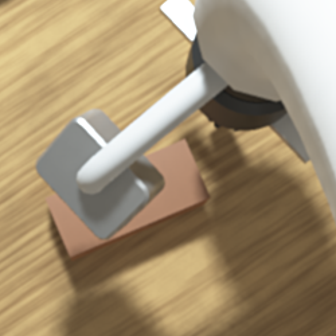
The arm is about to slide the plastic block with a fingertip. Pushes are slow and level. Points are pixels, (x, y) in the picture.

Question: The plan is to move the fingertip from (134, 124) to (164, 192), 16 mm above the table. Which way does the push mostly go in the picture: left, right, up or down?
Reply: down

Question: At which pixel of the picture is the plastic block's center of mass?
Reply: (126, 201)

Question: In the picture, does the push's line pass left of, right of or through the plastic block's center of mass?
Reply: Right of it

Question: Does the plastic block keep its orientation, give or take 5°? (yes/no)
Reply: no
